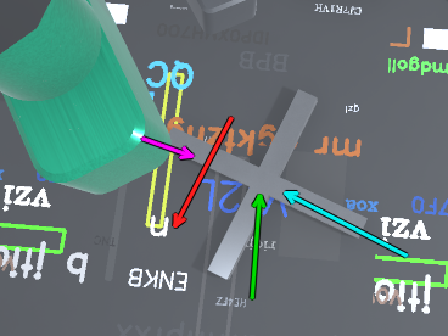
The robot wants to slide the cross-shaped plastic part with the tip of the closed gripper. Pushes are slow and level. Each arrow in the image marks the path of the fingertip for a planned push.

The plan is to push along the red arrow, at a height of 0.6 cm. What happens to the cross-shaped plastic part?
It slides, and turns counterclockwise by about 45° (seen from above).
